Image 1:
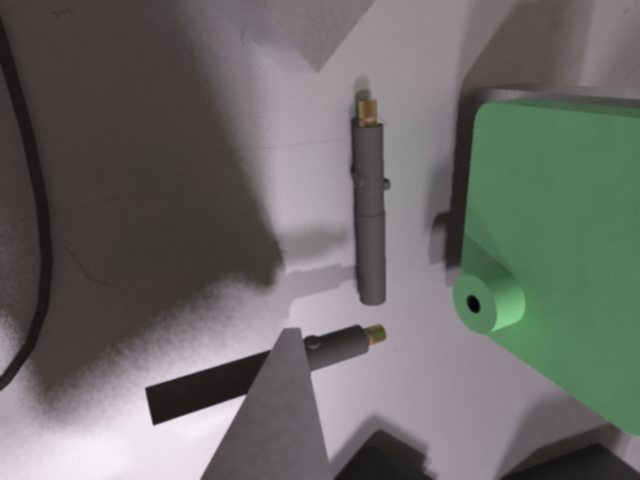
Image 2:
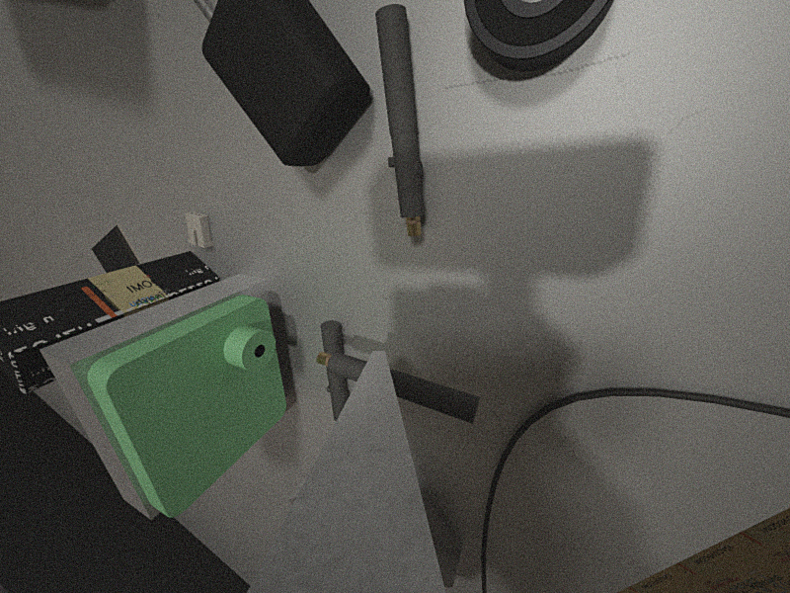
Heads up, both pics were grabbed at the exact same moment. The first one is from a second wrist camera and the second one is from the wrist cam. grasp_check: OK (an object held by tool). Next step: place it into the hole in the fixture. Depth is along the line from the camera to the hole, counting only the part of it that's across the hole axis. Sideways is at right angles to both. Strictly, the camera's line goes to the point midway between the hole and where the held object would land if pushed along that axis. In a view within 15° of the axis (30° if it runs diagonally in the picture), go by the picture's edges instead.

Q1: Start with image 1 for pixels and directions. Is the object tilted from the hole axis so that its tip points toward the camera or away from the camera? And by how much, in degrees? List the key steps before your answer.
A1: If it were straight, the object would be seen about 63° from end-on
It's seen about 62° from end-on
Its rear end leans 63 - 62 = 1° toward the camera, so its tip points away from the camera
So: 1° away

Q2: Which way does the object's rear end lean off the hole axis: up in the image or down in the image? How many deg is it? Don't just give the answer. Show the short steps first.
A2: Tip at (381, 332)
50 mm back along its center line: (202, 389)
If it were straight, that would be at (202, 392)
The difference has a component of 3.1 px up in the image
At about 4.34 px/mm, that's 3.1 / 4.34 = 0.7 mm
Its rear end leans asin(0.7 / 50) = 1° that way, so its tip points down in the image
So: 1° up

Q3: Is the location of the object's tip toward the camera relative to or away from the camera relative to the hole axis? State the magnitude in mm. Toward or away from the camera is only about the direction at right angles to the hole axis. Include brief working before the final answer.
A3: Image 1: tip at (381, 332), hole at (473, 304)
Image 2: tip at (320, 357), hole at (259, 351)
Let g be the gap along the axis, d the offset away from image 1's camera, and s the offset downward in image 1
s ≈ -0.8 mm
In image 1 it looks 25.6 mm out along the axis: 0.79 g + 0.62 d = 25.6
In image 2 it looks -5.0 mm across the axis (down is positive): -1.0 d - 0.08 s = -5.0
Solving: g = 28.4 mm, d = 5.1 mm
So: 5.1 mm away
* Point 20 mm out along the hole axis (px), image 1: (417, 323)
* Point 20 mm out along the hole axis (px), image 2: (296, 363)
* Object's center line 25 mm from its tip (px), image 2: (375, 376)
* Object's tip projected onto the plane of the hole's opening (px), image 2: (266, 340)
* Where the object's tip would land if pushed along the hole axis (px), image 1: (462, 305)

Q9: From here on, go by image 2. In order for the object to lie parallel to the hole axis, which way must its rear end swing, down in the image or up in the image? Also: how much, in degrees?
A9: 1° up
